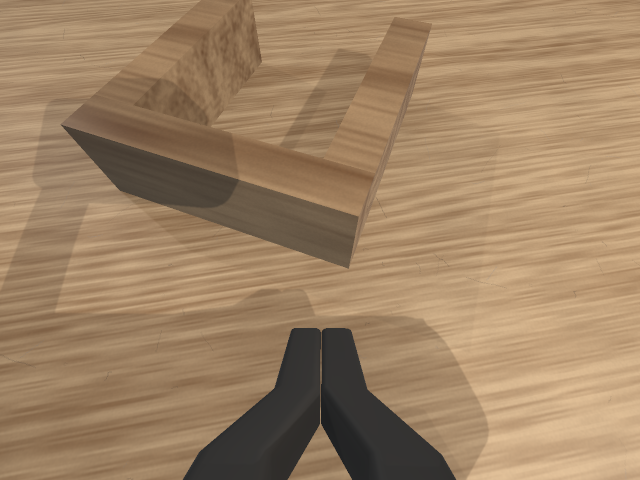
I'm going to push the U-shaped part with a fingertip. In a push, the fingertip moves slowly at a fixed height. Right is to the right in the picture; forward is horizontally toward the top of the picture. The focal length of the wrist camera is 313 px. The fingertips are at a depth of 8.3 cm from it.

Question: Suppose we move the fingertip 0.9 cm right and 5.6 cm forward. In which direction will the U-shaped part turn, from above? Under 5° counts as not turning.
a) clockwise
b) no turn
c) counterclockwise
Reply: c

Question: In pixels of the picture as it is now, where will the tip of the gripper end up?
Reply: (346, 183)

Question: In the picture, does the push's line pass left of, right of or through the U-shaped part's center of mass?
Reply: Right of it

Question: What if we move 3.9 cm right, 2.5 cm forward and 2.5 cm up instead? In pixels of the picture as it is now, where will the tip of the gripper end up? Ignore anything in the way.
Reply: (488, 215)
